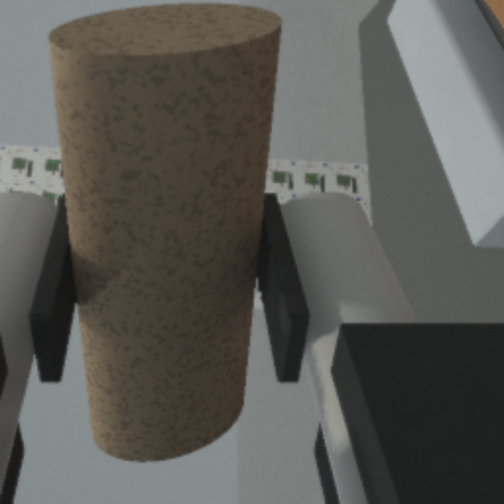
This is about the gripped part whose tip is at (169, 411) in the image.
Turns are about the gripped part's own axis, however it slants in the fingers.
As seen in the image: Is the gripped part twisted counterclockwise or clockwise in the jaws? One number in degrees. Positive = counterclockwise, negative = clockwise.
+16.6

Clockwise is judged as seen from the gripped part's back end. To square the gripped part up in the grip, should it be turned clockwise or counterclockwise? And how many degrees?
Clockwise, 16.6°

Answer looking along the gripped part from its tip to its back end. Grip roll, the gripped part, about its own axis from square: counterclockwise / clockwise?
Clockwise

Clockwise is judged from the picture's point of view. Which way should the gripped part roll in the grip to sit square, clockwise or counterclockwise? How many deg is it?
Clockwise, 16.6°
